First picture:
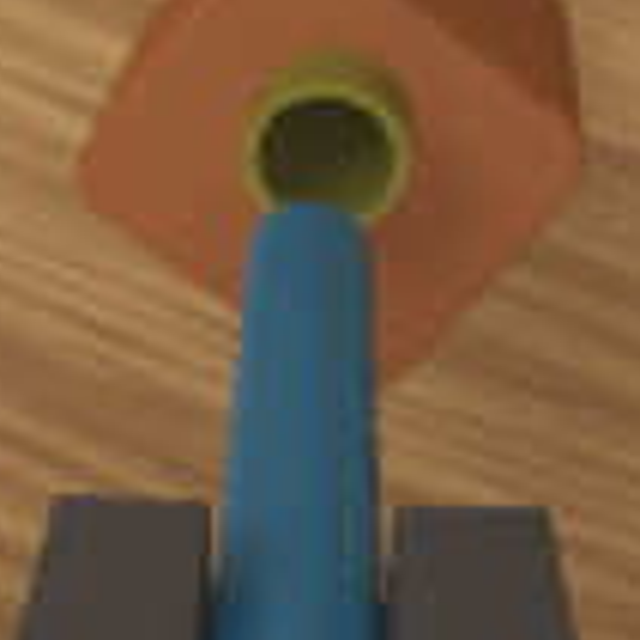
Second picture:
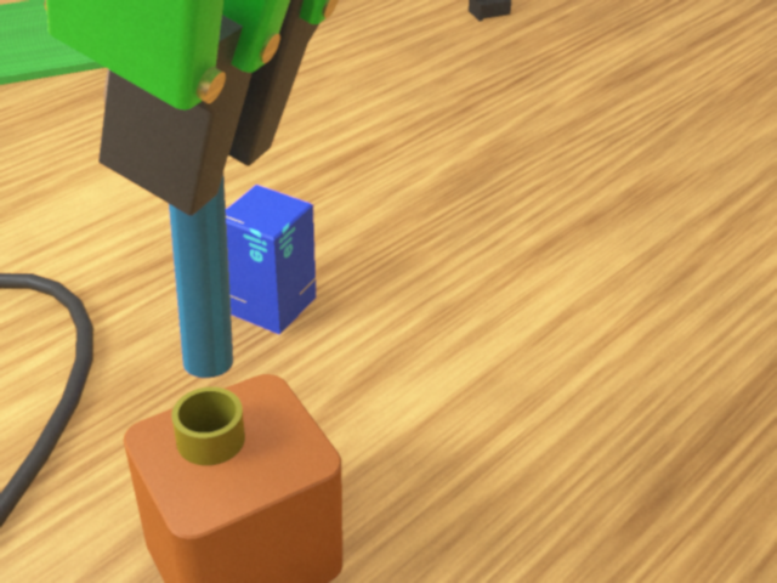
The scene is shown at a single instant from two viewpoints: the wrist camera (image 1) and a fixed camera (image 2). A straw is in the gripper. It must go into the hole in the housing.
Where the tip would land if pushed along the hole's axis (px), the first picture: (324, 179)
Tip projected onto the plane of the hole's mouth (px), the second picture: (215, 414)
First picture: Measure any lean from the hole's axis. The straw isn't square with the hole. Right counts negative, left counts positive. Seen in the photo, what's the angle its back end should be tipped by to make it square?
4°
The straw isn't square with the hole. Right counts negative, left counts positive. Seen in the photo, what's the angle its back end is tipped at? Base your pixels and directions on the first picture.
-4°
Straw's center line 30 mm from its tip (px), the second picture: (199, 233)
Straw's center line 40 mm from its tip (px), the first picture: (300, 550)
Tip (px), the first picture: (309, 257)
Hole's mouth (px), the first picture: (325, 159)
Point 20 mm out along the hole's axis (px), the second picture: (197, 340)
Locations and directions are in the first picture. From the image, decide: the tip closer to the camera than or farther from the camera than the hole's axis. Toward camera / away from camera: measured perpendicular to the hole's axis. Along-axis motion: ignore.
Farther
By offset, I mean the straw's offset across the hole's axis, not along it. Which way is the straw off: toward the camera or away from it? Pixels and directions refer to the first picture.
Away from the camera, 2 mm.
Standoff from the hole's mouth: 15 mm
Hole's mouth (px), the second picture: (207, 411)
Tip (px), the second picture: (208, 361)
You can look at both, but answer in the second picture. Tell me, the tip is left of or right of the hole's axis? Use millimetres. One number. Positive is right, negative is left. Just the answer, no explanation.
2
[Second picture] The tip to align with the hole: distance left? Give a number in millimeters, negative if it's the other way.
2
